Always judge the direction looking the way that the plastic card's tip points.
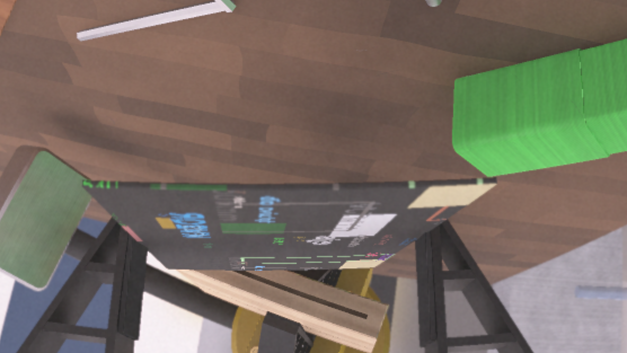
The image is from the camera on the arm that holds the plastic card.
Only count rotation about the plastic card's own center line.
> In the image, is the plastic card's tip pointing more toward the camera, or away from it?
away

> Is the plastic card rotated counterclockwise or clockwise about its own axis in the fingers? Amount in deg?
counterclockwise, 2 degrees
